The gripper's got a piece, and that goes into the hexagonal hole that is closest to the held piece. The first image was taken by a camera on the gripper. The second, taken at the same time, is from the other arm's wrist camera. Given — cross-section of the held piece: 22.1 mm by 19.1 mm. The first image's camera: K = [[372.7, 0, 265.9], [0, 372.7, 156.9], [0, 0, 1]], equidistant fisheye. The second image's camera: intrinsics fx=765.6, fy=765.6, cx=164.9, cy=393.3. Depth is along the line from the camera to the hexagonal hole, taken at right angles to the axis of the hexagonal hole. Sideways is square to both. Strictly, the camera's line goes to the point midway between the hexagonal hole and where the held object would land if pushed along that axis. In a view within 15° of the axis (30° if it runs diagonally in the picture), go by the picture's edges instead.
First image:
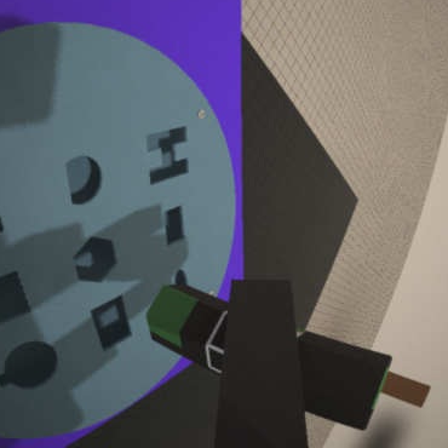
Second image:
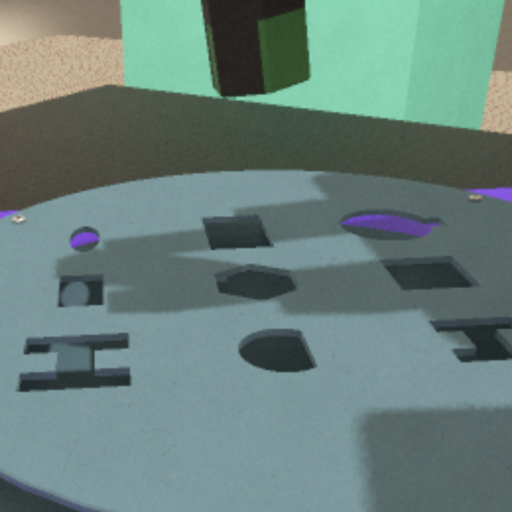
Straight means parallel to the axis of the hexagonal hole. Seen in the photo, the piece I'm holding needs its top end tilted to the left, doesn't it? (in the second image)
No
